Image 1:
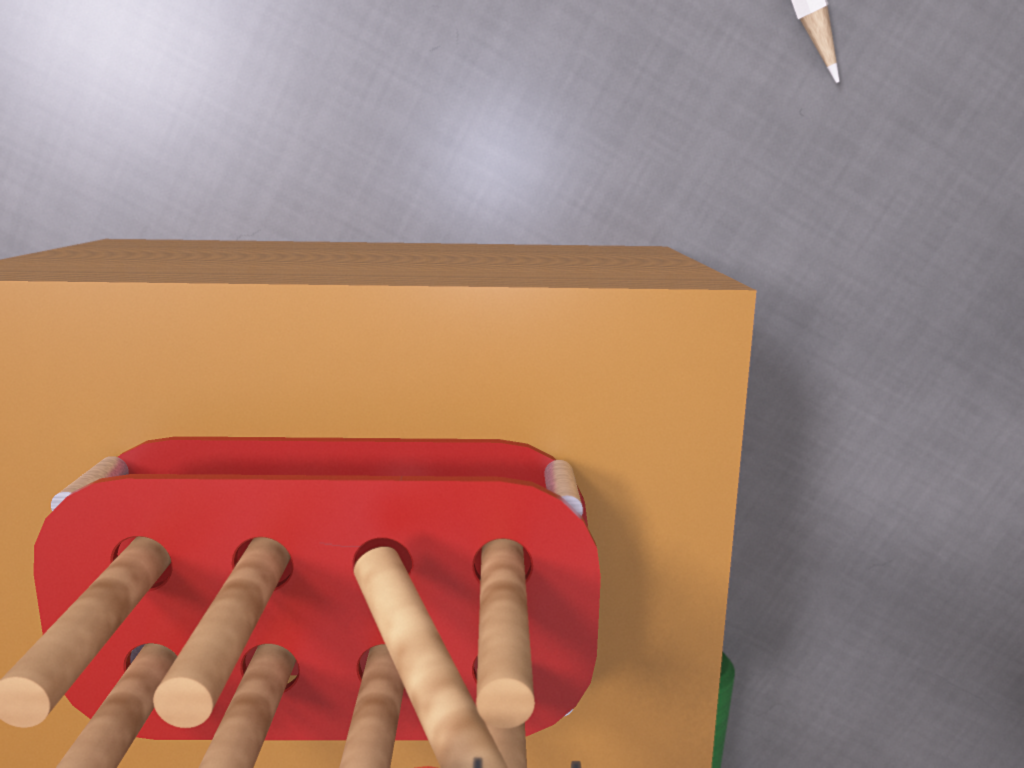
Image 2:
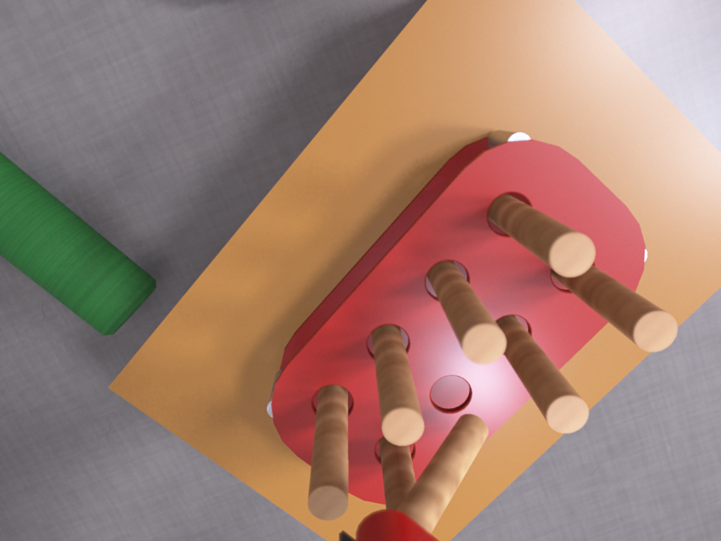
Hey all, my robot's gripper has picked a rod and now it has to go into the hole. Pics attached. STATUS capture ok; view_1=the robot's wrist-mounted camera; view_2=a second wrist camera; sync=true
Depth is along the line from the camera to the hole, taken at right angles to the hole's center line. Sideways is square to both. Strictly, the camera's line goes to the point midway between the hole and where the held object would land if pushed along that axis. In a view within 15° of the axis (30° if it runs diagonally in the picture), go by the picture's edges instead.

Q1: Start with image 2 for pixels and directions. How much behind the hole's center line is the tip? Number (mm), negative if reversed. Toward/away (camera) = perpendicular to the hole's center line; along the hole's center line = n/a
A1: 4
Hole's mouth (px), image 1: [383, 565]
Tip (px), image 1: [376, 564]
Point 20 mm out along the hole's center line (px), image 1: [362, 639]
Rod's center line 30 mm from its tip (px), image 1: [463, 745]
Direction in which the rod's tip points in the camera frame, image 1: [-0.45, -0.53, 0.72]
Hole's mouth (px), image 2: [450, 394]
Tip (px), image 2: [472, 427]
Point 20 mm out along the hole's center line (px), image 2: [470, 446]
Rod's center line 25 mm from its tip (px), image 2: [420, 510]
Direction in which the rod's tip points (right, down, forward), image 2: [0.51, -0.35, 0.78]
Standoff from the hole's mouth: 8 mm
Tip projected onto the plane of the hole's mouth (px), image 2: [464, 407]
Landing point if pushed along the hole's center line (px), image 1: [384, 538]
